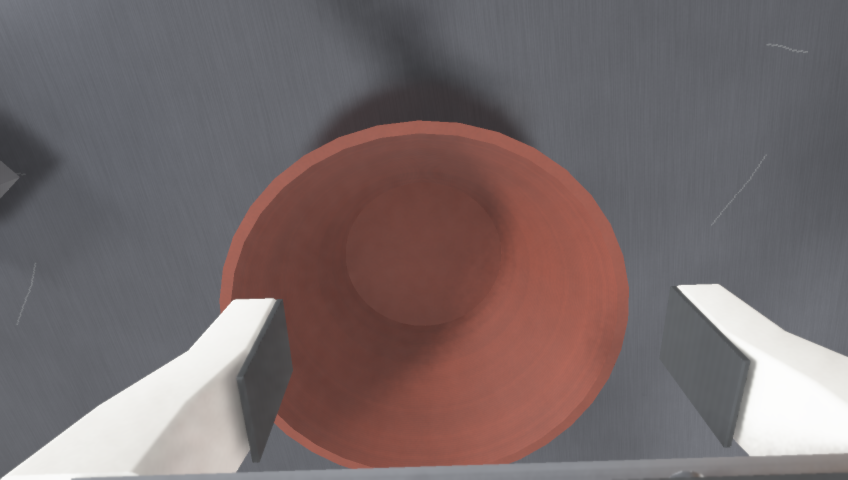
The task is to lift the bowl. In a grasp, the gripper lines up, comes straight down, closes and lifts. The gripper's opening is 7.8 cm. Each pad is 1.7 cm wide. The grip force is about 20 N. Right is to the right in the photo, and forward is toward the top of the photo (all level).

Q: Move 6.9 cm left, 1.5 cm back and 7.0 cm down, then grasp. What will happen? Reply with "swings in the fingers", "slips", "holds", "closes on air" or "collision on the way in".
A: swings in the fingers

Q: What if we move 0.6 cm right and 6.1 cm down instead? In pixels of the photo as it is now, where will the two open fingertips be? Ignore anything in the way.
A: (350, 230) and (599, 222)

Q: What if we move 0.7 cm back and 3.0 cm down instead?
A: (316, 296) and (611, 287)

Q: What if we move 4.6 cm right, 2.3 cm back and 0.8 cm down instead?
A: (499, 401) and (827, 391)

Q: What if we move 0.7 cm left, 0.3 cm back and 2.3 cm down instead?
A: (281, 297) and (593, 287)
